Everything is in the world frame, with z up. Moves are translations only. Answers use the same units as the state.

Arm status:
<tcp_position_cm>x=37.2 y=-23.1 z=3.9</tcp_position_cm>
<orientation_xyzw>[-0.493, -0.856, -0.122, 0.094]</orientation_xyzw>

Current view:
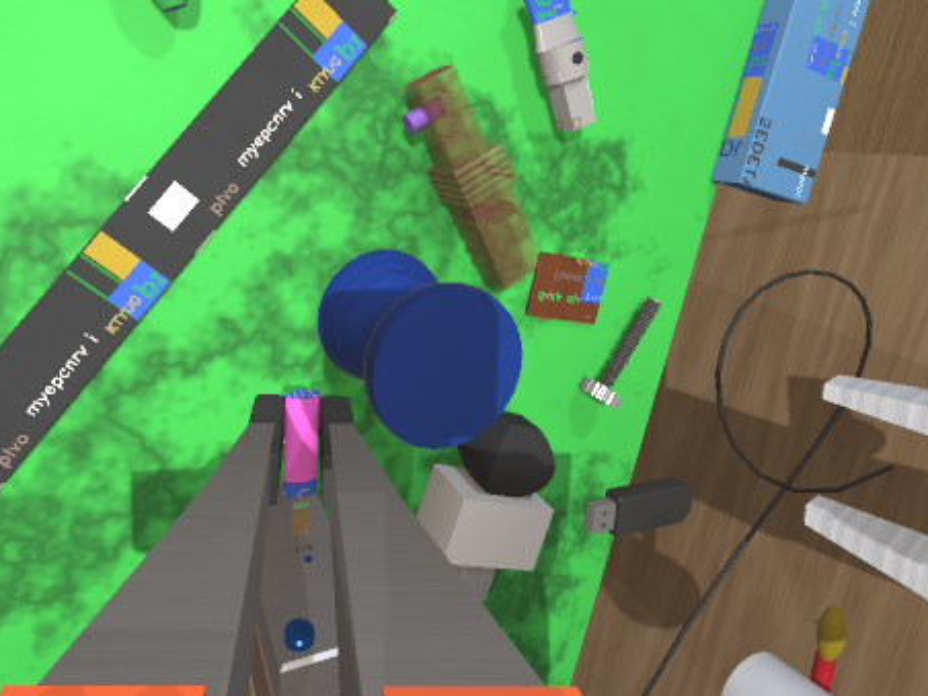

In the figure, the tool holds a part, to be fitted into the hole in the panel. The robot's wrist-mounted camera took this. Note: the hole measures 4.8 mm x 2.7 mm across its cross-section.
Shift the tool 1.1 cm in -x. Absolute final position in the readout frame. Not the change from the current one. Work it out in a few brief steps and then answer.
Now at x=37.2 y=-23.1 z=3.9
Move by x=-1.1 y=0.0 z=0.0
x: 37.2 - 1.1 = 36.1
y: -23.1 + 0.0 = -23.1
z: 3.9 + 0.0 = 3.9
=> x=36.1 y=-23.1 z=3.9
